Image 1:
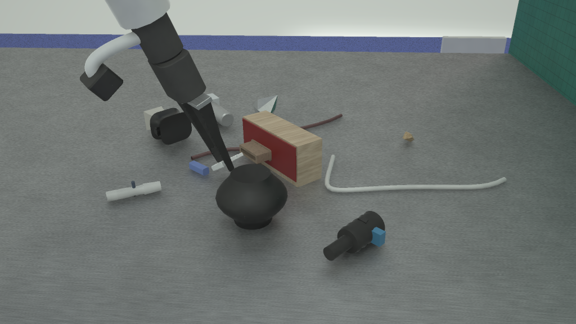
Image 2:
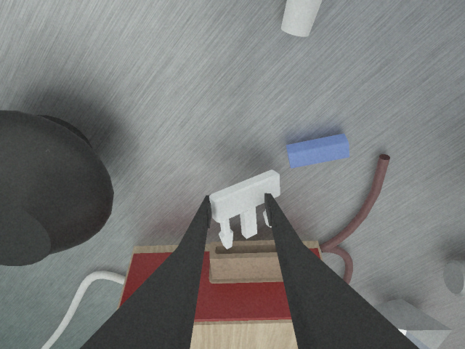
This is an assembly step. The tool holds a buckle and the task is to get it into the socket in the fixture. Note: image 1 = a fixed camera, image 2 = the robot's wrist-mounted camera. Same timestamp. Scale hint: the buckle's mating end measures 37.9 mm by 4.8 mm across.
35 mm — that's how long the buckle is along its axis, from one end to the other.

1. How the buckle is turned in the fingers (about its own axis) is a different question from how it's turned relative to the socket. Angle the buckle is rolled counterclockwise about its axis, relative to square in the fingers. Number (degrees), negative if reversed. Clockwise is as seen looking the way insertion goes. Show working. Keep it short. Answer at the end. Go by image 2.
Across its leading end, its midline runs from (224, 246) to (272, 223)
Square in the fingers, that would run from (220, 236) to (278, 232)
So it's rolled about 32° counterclockwise
Final answer: 32
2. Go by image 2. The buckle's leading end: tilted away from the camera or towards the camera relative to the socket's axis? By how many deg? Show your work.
If it were straight, the buckle would be seen about 40° from end-on
It's seen about 49° from end-on
Its back end leans 49 - 40 = 9° away from the camera, so its leading end points towards the camera
Final answer: towards, 9°
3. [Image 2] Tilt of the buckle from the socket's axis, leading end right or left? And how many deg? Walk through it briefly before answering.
Leading end at (249, 234)
30 mm back along its center line: (246, 191)
If it were straight, that would be at (249, 197)
The difference has a component of 3.1 px left
At about 1.87 px/mm, that's 3.1 / 1.87 = 1.7 mm
Its back end leans asin(1.7 / 30) = 3° that way, so its leading end points right
Final answer: right, 3°
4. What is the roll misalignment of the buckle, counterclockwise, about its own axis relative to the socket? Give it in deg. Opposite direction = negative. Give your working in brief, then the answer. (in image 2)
Across its leading end, its midline runs from (224, 246) to (272, 223)
Matched to the socket, that would run from (220, 236) to (278, 232)
So it's rolled about 32° counterclockwise
Final answer: 32
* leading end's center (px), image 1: (238, 155)
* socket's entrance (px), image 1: (248, 154)
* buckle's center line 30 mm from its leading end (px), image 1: (220, 165)
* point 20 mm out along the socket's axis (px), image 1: (235, 158)
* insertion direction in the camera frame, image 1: [0.81, -0.28, 0.52]
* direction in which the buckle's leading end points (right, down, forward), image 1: [0.77, -0.43, 0.48]
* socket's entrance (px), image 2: (247, 249)
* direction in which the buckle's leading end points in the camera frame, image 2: [0.09, 0.86, 0.50]
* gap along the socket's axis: 15.0 mm
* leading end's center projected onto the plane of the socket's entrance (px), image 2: (249, 250)
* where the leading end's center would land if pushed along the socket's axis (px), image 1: (247, 152)
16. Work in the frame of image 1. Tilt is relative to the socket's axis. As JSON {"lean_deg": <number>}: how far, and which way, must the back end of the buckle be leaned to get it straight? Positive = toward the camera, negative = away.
{"lean_deg": 2}
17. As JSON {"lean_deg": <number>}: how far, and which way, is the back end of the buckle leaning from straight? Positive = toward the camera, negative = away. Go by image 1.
{"lean_deg": -2}
